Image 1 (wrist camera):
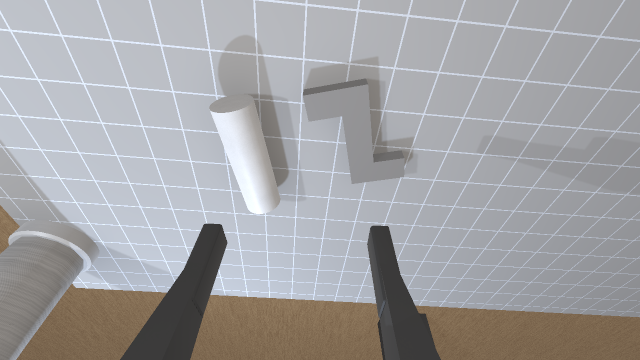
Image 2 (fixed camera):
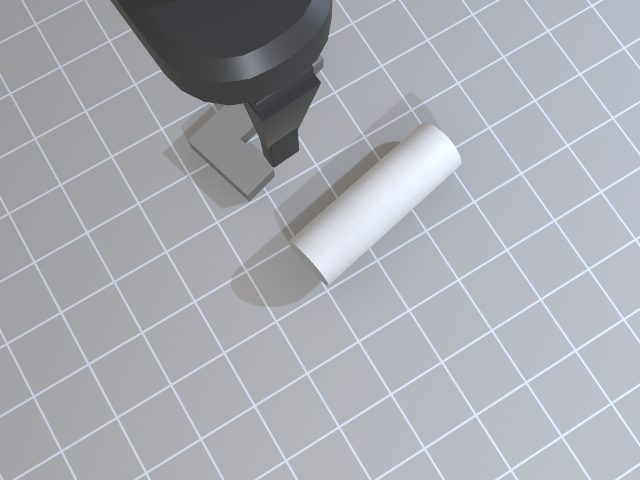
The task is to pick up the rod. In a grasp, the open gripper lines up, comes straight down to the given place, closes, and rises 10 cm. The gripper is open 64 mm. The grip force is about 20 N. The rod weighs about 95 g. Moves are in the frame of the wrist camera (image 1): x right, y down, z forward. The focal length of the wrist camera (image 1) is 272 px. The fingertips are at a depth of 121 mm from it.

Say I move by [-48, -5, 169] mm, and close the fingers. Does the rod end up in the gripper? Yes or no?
Yes

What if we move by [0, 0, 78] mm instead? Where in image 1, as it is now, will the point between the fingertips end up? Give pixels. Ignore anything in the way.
[305, 213]

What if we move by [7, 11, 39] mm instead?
[314, 239]
